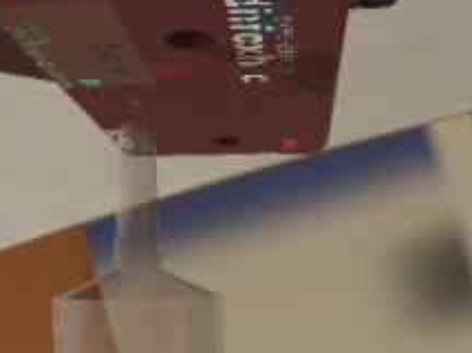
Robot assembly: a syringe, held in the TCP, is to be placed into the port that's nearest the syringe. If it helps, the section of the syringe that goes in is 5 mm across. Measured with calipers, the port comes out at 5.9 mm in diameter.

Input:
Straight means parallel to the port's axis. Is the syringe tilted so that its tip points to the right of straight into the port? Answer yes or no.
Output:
no
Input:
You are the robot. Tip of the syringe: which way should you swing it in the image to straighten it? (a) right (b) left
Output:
a
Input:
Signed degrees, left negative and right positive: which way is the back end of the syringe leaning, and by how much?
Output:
+2°
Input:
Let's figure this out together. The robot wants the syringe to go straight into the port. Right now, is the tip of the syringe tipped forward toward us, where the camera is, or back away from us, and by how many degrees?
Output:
Forward toward us, 4 degrees.
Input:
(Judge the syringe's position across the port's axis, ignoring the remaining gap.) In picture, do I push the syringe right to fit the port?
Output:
Yes
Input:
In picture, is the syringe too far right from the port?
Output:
No
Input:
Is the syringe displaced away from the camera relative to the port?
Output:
Yes
